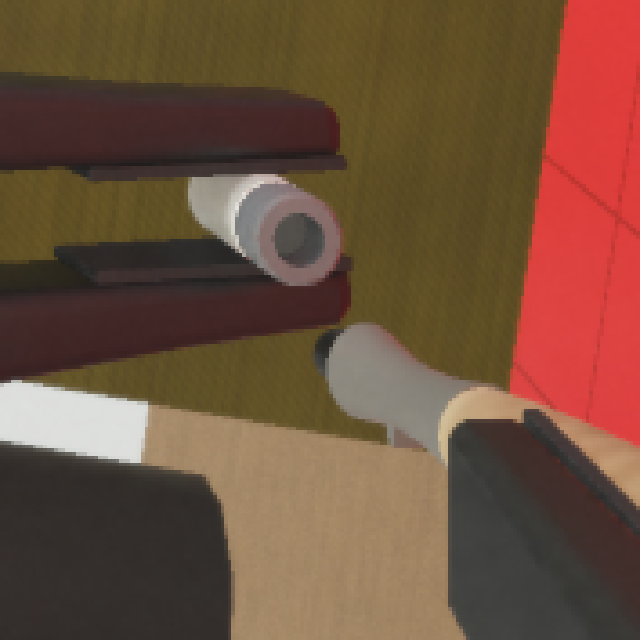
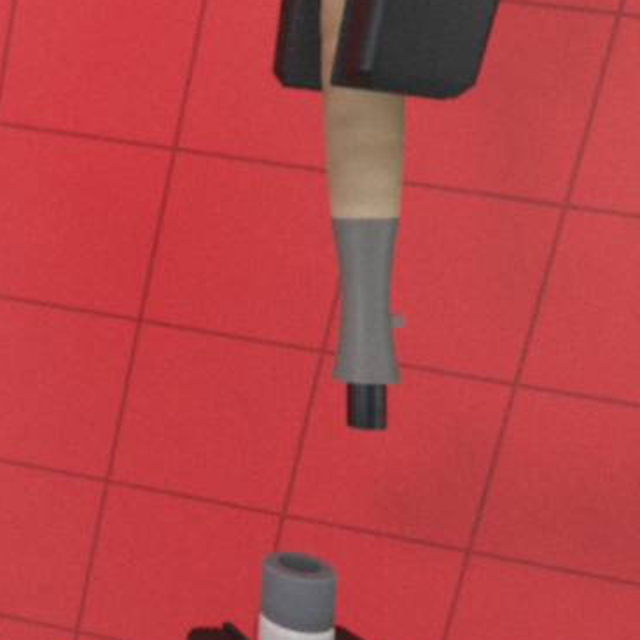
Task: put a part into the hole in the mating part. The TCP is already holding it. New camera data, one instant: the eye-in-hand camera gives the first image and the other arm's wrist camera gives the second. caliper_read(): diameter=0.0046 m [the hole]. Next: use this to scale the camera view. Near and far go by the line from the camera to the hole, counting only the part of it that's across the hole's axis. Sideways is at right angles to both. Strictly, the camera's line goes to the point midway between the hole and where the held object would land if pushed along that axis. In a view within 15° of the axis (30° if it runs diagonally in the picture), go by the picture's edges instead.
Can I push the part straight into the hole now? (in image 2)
No. Swing the part's back end 3 degrees right and 5 degrees closer to the camera, pivoting on its leading end. Move the part 6.0 mm left. Then push it straight in.
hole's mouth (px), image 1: [299, 240]
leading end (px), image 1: [336, 354]
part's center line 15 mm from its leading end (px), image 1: [425, 405]
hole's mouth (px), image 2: [299, 564]
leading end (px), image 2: [366, 426]
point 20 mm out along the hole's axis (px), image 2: [307, 397]
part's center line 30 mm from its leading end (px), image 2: [364, 157]
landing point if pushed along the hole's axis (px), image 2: [358, 574]
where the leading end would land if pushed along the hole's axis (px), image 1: [272, 304]
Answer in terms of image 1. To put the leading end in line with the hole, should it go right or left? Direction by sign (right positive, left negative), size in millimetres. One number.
2.6
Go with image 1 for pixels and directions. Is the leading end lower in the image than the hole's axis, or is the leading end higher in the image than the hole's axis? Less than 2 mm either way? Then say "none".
lower
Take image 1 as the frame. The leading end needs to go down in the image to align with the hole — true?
no
